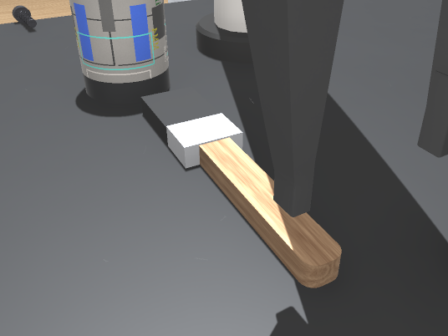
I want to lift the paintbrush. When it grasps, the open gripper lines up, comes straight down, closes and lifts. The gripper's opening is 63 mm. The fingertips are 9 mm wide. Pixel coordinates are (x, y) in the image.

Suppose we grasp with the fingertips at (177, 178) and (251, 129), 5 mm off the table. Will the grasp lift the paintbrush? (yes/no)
yes
